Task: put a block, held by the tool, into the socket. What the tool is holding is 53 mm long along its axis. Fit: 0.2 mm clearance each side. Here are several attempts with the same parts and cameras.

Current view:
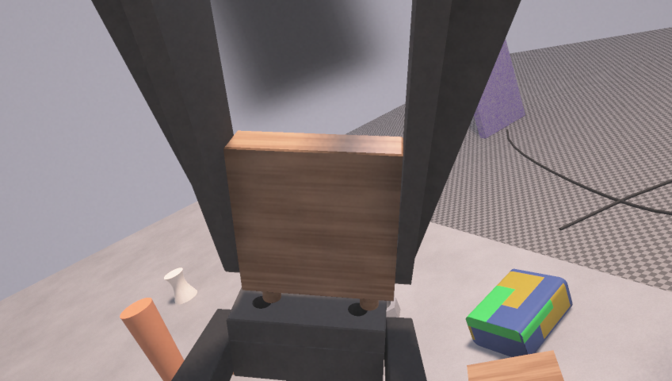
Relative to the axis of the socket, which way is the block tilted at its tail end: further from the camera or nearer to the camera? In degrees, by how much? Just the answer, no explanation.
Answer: 2 degrees nearer
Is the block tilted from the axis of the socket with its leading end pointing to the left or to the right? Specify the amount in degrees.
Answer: 0 degrees
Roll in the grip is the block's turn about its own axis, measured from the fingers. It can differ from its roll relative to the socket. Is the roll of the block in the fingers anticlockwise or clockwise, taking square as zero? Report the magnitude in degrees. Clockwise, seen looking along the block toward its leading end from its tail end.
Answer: 0 degrees
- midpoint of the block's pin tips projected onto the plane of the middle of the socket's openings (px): [320, 306]
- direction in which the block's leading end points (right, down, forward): [0.01, 0.87, 0.49]

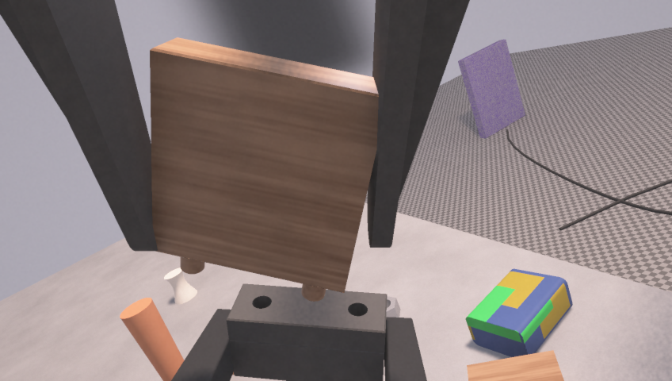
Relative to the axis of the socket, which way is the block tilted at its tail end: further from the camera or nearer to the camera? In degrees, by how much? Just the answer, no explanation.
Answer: 3 degrees nearer
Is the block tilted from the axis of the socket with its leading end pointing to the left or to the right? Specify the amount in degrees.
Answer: 10 degrees left
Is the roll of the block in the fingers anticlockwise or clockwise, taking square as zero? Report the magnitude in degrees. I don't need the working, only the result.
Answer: 9 degrees clockwise
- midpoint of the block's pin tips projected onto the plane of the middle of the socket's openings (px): [260, 362]
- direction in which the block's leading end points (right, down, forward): [-0.17, 0.87, 0.47]

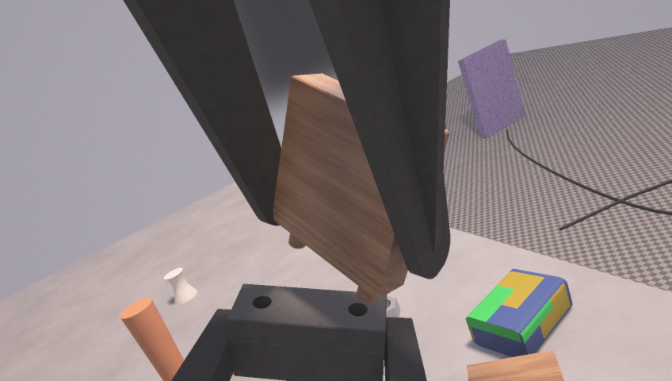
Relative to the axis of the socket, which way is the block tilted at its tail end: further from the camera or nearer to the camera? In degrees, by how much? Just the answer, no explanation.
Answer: 1 degree nearer
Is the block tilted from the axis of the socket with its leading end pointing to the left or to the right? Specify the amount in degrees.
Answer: 10 degrees left
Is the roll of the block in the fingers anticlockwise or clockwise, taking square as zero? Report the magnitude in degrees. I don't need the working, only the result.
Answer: 5 degrees clockwise
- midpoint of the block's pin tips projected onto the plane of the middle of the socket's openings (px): [329, 301]
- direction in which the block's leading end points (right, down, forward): [-0.18, 0.87, 0.46]

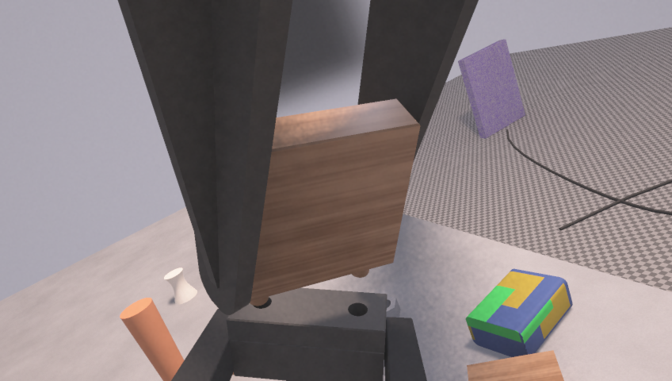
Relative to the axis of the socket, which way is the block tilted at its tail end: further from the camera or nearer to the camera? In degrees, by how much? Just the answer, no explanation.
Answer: 14 degrees nearer
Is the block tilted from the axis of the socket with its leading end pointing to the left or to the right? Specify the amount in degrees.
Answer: 2 degrees left
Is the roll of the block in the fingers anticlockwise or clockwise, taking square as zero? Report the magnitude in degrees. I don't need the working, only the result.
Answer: 23 degrees clockwise
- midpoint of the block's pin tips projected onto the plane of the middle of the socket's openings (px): [311, 322]
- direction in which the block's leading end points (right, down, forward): [-0.05, 0.75, 0.65]

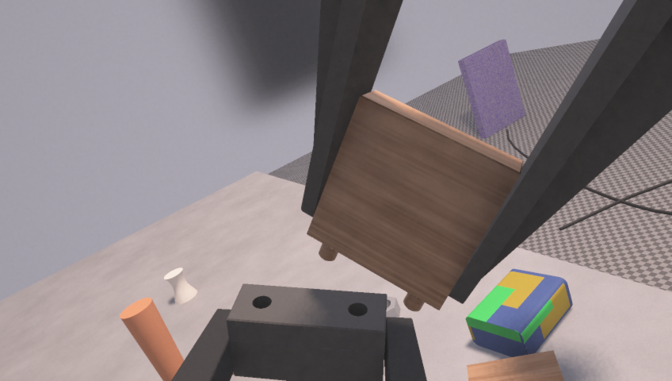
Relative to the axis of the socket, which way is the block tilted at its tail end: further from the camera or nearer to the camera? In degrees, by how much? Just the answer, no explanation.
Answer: 1 degree nearer
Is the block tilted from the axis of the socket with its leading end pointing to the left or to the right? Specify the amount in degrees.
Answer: 20 degrees left
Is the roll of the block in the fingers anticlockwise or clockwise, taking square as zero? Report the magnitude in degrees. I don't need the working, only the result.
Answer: 1 degree anticlockwise
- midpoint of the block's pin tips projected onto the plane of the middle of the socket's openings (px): [367, 298]
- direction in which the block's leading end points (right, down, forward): [-0.33, 0.83, 0.45]

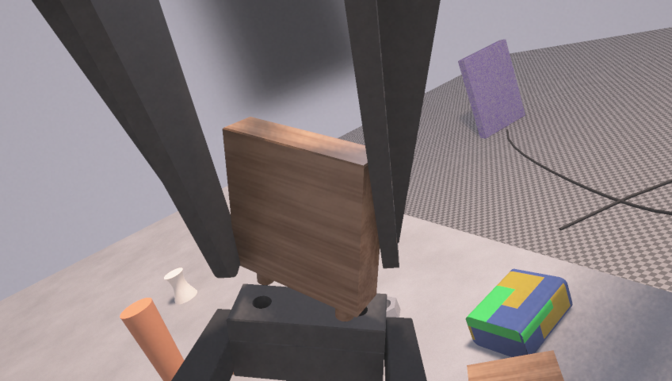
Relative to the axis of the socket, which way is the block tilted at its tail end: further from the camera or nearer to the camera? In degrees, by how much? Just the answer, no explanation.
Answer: 1 degree nearer
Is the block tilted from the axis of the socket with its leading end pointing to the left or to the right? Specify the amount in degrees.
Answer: 1 degree left
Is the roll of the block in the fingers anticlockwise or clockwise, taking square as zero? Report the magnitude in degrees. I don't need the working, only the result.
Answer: 27 degrees clockwise
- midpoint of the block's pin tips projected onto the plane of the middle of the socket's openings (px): [303, 301]
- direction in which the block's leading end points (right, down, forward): [-0.02, 0.88, 0.47]

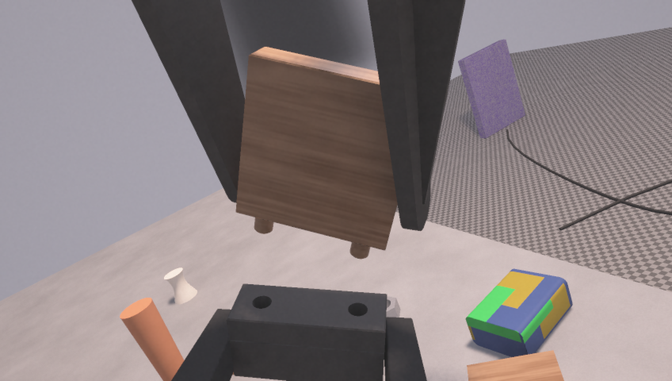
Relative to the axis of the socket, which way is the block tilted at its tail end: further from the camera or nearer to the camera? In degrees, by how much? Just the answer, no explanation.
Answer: 1 degree nearer
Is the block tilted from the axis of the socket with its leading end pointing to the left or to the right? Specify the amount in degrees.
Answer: 10 degrees left
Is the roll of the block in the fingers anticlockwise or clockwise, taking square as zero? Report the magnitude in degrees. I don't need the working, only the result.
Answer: 12 degrees anticlockwise
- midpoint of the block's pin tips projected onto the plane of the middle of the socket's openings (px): [312, 292]
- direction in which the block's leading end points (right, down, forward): [-0.17, 0.87, 0.46]
